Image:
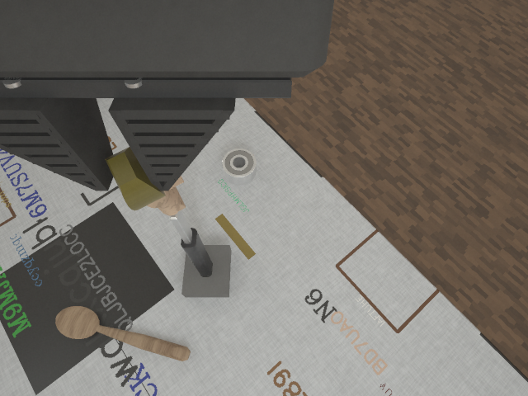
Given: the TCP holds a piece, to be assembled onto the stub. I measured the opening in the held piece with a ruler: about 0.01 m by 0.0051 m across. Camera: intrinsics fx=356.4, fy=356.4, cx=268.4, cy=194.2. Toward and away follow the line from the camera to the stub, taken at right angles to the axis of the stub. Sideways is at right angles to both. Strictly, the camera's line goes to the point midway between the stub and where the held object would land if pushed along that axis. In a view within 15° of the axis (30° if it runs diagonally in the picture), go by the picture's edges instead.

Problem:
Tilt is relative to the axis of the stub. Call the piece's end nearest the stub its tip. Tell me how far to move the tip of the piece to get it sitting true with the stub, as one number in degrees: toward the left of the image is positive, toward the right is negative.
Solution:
9°
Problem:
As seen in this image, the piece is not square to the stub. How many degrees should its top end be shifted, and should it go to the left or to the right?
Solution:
9 degrees, to the right
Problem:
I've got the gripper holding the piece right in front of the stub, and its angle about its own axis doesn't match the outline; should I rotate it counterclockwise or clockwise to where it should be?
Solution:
Rotate it 29° clockwise.
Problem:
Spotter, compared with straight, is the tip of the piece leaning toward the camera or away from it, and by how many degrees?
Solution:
Away from the camera, 13°
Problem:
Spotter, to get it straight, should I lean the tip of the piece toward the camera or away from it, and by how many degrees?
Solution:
Toward the camera, 13°
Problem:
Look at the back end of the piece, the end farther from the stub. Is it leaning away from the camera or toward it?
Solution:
Toward it
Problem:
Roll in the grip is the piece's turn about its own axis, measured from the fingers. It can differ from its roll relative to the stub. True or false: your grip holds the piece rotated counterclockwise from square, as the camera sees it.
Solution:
True
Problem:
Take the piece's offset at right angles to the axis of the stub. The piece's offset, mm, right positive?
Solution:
2 mm
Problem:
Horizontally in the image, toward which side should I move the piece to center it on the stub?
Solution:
The left.
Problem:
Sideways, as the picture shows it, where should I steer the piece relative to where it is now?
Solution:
Further left
